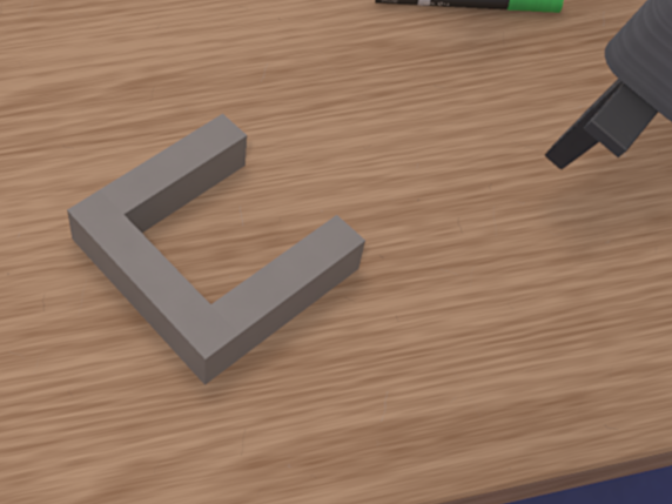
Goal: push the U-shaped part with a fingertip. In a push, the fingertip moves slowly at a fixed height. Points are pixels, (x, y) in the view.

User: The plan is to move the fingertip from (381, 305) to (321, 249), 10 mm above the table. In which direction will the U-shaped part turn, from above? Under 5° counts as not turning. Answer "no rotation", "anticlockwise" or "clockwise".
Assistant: anticlockwise
